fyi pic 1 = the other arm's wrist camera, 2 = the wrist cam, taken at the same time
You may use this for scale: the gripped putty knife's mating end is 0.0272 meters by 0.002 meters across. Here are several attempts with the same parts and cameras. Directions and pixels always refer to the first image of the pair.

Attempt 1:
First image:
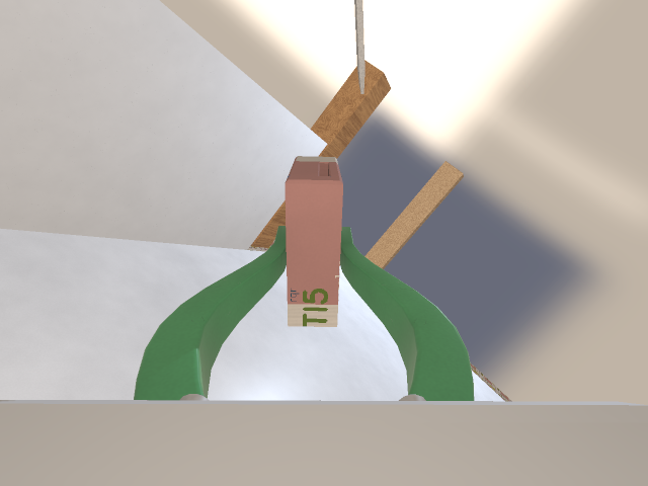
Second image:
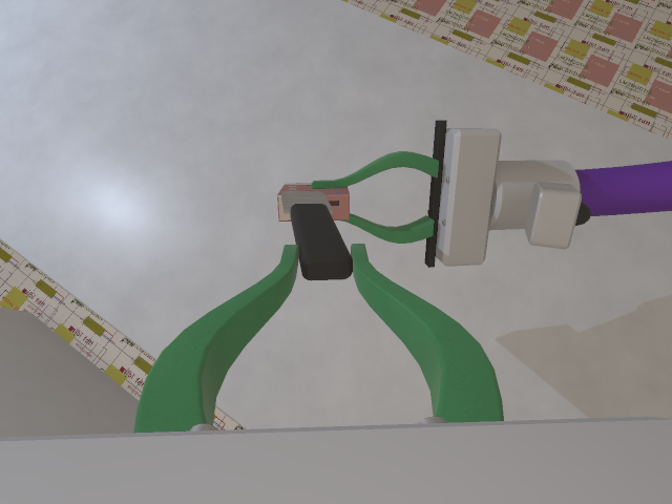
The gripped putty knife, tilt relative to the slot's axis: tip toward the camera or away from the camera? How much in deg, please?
9.4° away
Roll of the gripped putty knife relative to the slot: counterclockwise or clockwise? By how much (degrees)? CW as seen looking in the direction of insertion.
3.7° clockwise
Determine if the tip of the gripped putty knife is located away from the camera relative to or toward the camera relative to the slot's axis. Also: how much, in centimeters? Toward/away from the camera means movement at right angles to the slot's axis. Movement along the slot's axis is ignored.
1.11 cm away
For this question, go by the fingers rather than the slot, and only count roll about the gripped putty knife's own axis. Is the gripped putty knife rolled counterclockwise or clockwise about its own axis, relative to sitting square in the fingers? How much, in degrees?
4.2° clockwise
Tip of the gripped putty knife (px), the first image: (361, 89)
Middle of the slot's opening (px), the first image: (324, 168)
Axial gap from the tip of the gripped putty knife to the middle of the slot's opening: 2.90 cm

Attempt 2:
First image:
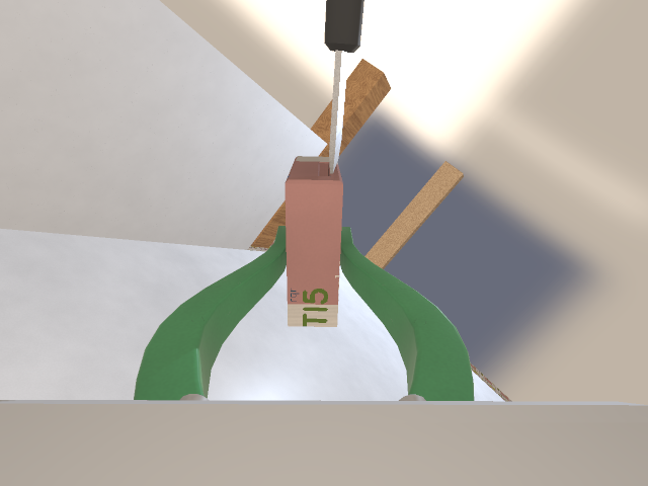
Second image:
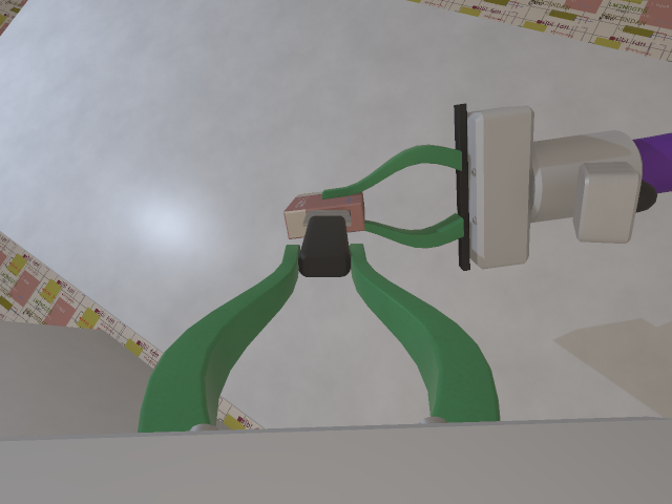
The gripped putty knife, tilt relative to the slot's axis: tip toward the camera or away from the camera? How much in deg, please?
4.8° away
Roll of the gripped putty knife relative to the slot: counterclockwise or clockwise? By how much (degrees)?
7.7° clockwise
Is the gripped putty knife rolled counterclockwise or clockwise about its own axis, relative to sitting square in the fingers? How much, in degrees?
0.1° clockwise
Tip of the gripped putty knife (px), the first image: (334, 166)
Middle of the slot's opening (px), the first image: (324, 168)
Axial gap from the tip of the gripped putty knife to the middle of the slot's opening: 0.10 cm

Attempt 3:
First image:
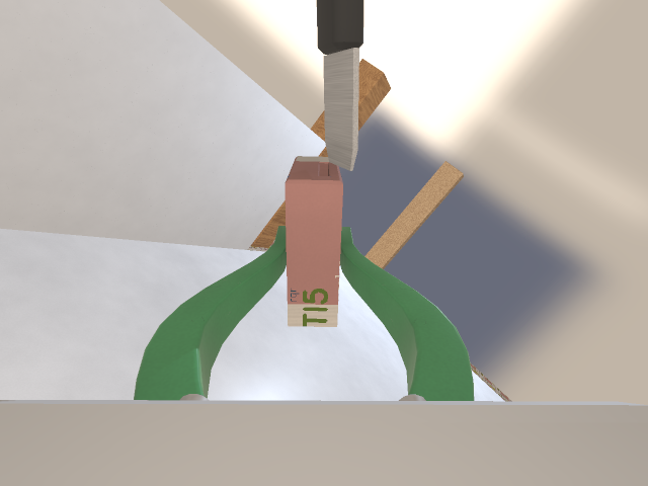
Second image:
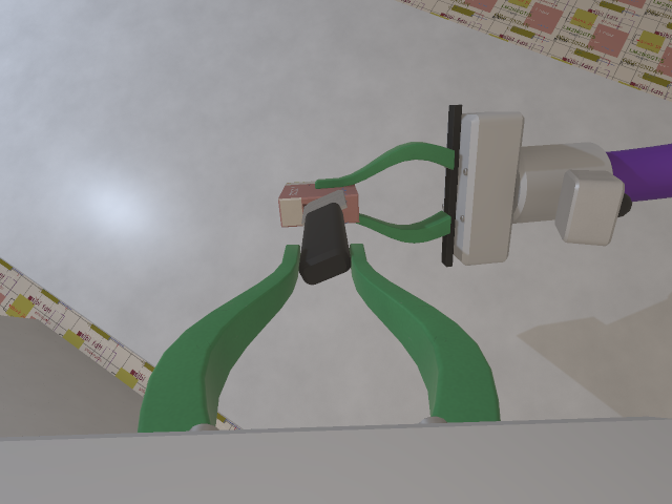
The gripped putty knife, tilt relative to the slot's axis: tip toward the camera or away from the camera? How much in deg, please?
0.3° away
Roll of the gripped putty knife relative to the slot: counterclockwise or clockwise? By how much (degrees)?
20.4° counterclockwise
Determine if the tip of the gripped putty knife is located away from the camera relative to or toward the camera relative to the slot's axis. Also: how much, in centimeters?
0.05 cm away
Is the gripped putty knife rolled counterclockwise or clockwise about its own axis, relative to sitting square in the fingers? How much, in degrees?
23.3° counterclockwise
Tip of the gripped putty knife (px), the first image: (340, 166)
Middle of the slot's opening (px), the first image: (324, 168)
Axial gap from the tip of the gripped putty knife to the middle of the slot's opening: 0.10 cm
